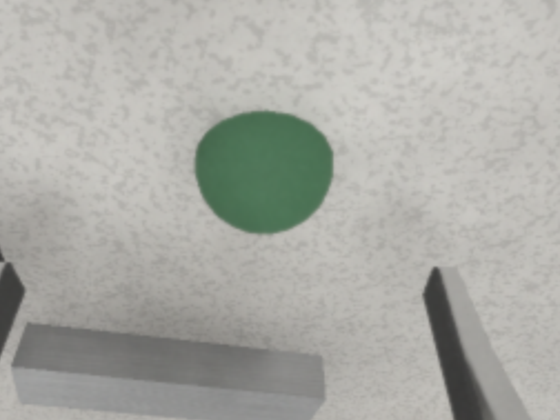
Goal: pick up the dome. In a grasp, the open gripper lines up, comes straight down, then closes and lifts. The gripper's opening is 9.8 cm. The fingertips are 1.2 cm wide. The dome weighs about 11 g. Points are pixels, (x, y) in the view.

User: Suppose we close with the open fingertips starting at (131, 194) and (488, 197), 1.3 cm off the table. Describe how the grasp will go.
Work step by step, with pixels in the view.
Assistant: Way in: clear.
The fingers overlap it by 0.7 cm from their tips.
They meet a corner or a slope.
That's too steep for friction to hold.
Answer: It slips out of the fingers as they lift.
